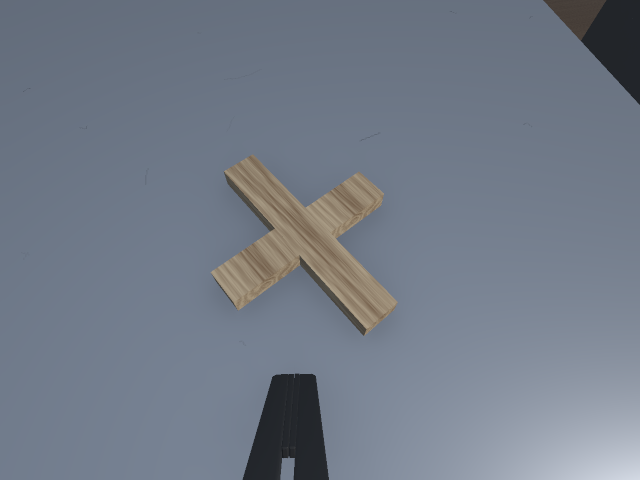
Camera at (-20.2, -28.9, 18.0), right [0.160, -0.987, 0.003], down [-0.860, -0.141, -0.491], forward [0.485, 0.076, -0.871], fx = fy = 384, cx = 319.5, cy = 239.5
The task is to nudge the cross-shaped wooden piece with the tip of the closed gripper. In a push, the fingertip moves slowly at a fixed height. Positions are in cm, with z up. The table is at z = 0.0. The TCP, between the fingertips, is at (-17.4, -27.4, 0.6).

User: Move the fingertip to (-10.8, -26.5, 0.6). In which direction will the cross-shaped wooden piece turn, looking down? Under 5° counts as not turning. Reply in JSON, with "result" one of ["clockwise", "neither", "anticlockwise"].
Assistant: {"result": "neither"}

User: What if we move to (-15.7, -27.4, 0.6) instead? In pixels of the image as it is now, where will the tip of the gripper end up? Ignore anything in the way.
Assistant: (302, 337)

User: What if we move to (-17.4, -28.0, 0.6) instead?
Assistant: (307, 380)

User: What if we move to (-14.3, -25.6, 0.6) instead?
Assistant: (269, 303)

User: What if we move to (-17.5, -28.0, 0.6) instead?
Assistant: (308, 380)
